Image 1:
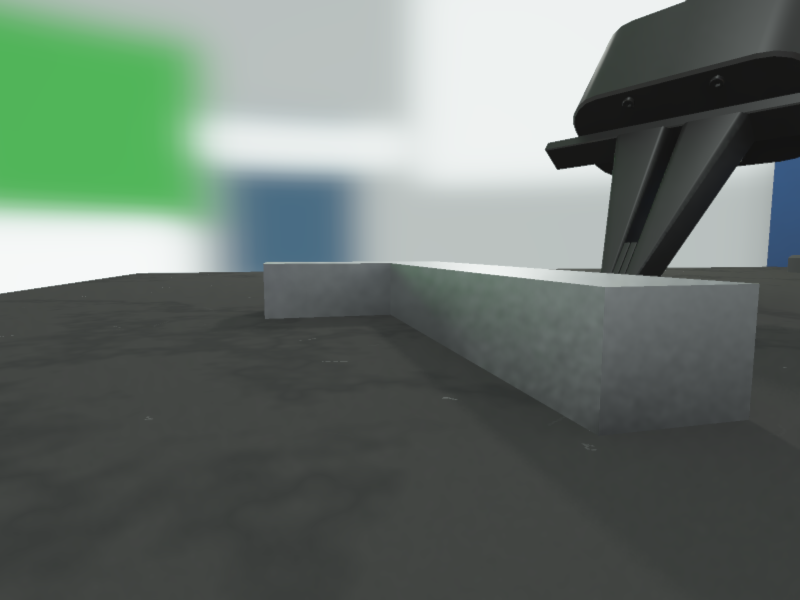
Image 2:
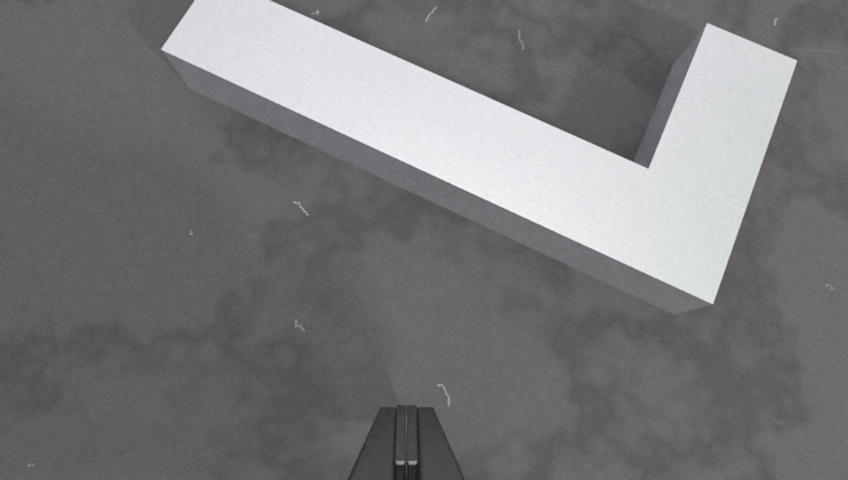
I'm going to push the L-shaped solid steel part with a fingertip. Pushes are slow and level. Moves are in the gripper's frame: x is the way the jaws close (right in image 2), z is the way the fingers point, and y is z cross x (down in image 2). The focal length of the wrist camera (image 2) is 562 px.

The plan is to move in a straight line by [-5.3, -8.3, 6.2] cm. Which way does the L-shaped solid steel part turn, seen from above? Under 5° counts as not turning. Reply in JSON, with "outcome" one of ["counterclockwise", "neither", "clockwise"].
{"outcome": "clockwise"}

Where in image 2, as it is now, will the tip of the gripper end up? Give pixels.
[226, 49]

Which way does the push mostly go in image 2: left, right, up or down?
up

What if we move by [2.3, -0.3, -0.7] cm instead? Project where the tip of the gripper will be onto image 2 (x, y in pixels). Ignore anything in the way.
[506, 436]

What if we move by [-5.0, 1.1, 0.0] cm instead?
[206, 461]

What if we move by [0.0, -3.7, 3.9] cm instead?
[407, 229]
